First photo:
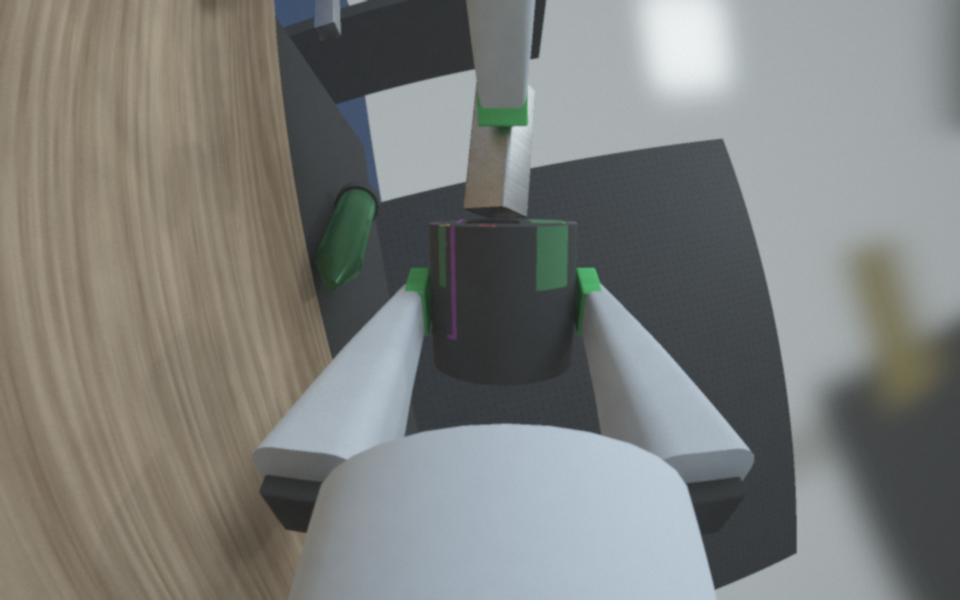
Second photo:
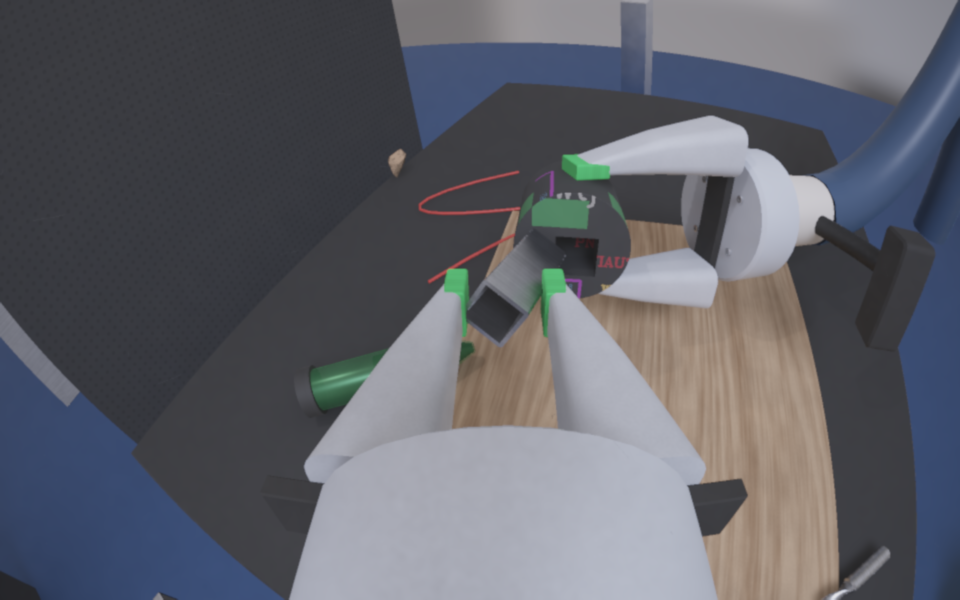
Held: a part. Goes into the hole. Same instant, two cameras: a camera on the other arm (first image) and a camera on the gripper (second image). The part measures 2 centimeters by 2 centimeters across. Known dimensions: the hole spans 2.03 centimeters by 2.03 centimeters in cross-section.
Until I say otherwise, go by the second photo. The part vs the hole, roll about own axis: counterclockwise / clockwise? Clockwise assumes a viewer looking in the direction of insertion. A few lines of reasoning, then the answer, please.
Across its tip, its midline runs from (521, 242) to (555, 268)
Matched to the hole, that would run from (518, 252) to (559, 259)
So it's rolled about 31° clockwise
So: clockwise
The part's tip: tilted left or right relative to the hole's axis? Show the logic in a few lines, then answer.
Tip at (538, 255)
50 mm back along its center line: (501, 303)
If it were straight, that would be at (532, 317)
The difference has a component of 30.9 px left
At about 2.67 px/mm, that's 30.9 / 2.67 = 11.6 mm
Its rear end leans asin(11.6 / 50) = 13° that way, so its tip points right
So: right
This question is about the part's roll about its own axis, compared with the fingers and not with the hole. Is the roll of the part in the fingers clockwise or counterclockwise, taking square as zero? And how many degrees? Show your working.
Across its tip, its midline runs from (521, 242) to (555, 268)
Square in the fingers, that would run from (518, 253) to (559, 258)
So it's rolled about 33° clockwise
So: 33° clockwise
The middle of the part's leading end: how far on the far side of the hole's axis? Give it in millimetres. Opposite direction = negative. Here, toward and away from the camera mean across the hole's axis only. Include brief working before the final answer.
The second photo: tip at (538, 255), hole at (575, 256)
The first photo: tip at (495, 212), hole at (492, 222)
Let g be the gap along the axis, d the offset away from the second photo's camera, and s the offset to the right in the second photo
s ≈ -17.7 mm
In the second photo it looks -1.7 mm out along the axis: 0.46 g + 0.88 d + 0.08 s = -1.7
In the first photo it looks 3.9 mm out along the axis: 1.0 g - 0.05 s = 3.9
Solving: g = 3.0 mm, d = -1.9 mm
So: -1.9
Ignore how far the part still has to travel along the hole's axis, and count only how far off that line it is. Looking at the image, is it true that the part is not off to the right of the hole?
Yes
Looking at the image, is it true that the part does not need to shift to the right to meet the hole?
No
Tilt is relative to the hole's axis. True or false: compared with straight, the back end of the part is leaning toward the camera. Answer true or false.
true
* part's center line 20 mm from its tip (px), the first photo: (499, 167)
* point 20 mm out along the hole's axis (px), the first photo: (492, 169)
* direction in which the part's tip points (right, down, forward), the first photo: [-0.09, 1.00, -0.01]
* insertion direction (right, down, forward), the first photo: [0.01, 0.98, 0.22]
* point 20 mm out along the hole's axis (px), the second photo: (577, 278)
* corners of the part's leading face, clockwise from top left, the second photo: (533, 227), (567, 253), (543, 283), (510, 257)
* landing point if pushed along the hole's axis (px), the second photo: (538, 252)
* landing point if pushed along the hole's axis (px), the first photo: (495, 220)
